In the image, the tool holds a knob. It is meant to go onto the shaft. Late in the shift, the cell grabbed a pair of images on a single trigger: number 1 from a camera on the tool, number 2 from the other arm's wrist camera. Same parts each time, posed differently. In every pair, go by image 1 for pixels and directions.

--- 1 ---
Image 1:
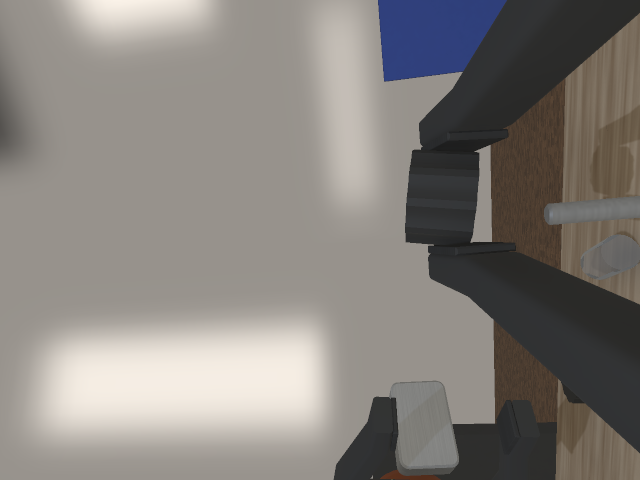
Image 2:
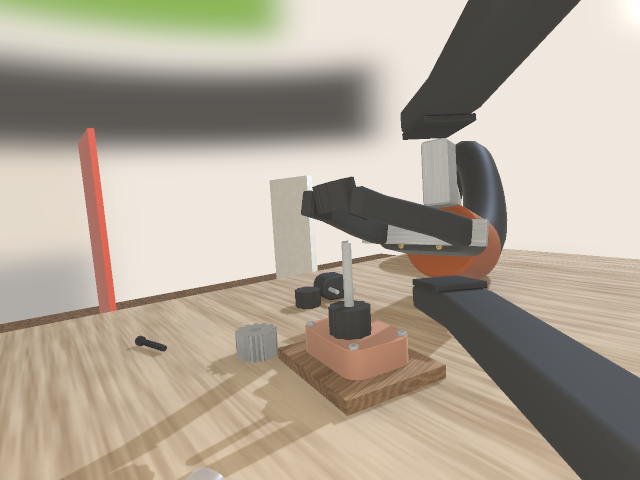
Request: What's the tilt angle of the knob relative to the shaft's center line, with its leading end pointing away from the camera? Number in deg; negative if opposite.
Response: -6

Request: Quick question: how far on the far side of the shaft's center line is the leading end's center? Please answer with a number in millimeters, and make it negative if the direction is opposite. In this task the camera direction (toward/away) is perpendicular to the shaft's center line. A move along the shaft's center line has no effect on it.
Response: -2.5

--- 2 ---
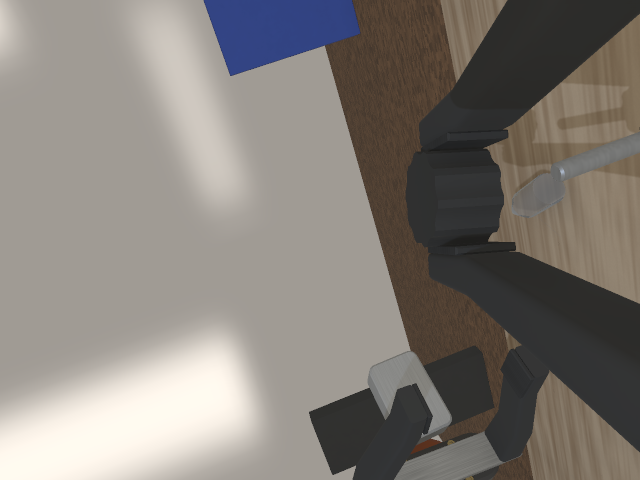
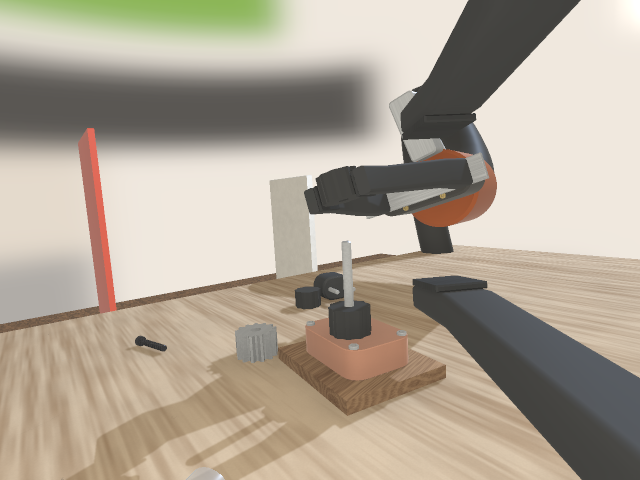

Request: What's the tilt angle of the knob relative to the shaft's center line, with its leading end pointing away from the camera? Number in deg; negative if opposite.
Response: 2

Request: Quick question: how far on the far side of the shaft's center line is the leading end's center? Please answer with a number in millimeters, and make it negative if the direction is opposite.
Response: -2.5

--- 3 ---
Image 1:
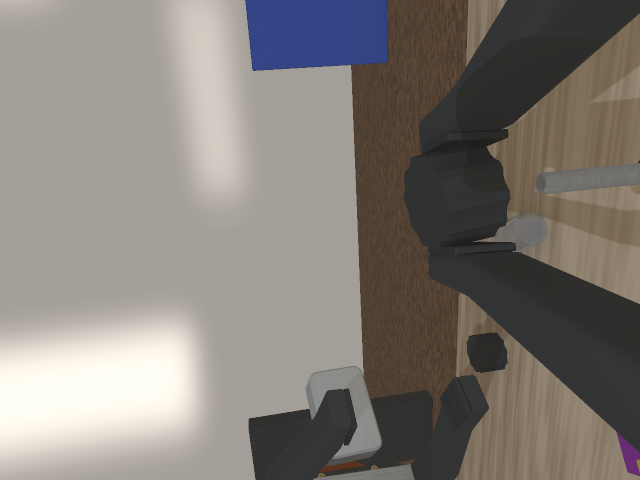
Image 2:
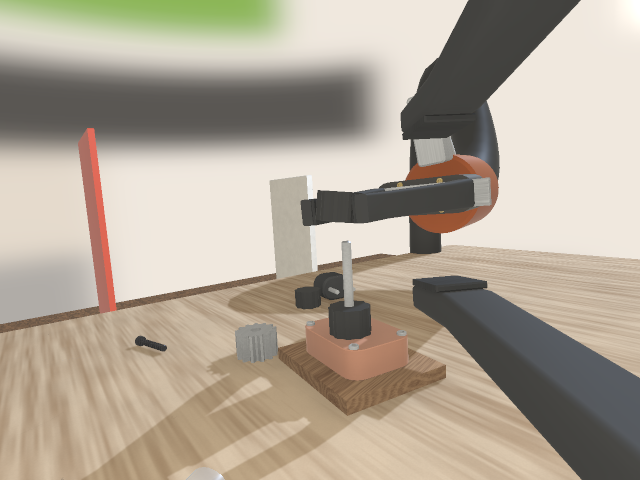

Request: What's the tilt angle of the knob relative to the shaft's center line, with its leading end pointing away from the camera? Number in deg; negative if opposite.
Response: 4

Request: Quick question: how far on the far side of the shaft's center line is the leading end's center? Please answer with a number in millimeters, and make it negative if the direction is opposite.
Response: 7.6

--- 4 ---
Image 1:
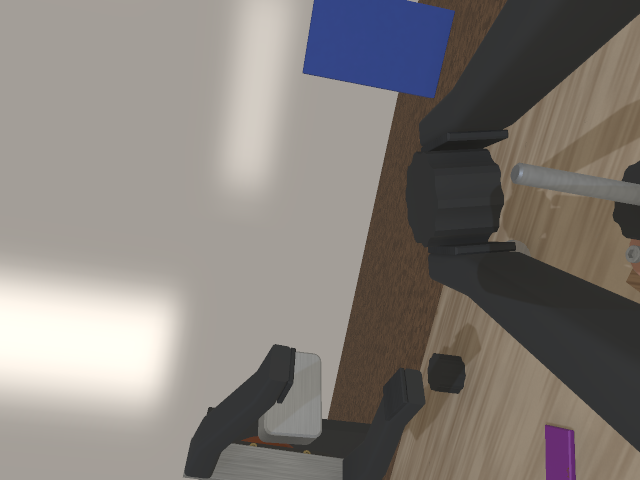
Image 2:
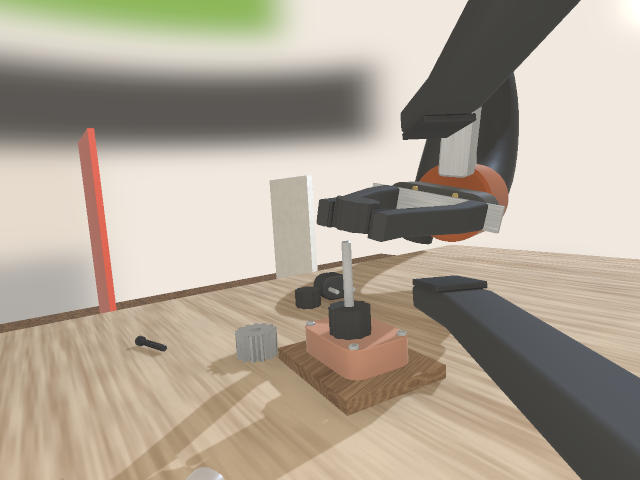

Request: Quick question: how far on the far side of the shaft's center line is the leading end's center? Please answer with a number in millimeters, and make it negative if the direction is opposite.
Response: 0.6
